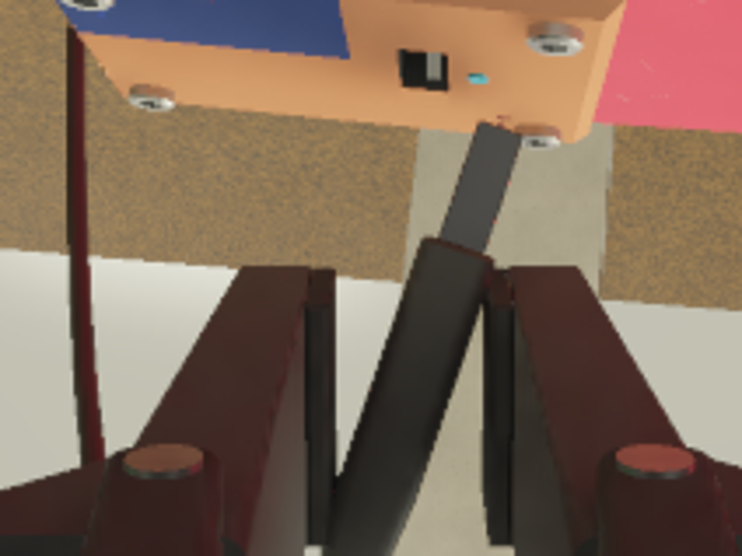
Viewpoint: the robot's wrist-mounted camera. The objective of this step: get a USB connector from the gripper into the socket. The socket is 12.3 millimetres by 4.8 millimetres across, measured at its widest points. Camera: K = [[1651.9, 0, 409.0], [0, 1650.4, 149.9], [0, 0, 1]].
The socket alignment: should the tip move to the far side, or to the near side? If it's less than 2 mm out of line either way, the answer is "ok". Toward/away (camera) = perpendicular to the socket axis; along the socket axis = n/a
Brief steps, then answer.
Tip at [499, 137], socket at [423, 71]
Gap along the axis ≈ 4.6 mm
Pushed straight in, it lands at [504, 92]
Its miss has a component of 12.2 px to the far side
Scale that way ≈ 3.04 px/mm
Offset = 12.2 / 3.04 = 4.0 mm
Final answer: near side
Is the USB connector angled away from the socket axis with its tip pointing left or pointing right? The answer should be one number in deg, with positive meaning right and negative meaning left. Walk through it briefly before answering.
Tip at [499, 137]
30 mm back along its center line: [397, 435]
If it were straight, that would be at [467, 450]
The difference has a component of 70.9 px left
At about 10.78 px/mm, that's 70.9 / 10.78 = 6.6 mm
Its rear end leans asin(6.6 / 30) = 13° that way, so its tip points right
Final answer: 13
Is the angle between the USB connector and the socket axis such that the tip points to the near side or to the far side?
near side
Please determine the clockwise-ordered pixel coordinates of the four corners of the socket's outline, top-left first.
[396, 48], [448, 53], [449, 92], [400, 87]
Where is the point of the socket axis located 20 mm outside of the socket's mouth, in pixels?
[399, 278]
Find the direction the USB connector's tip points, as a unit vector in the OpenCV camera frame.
[0.33, -0.93, 0.15]
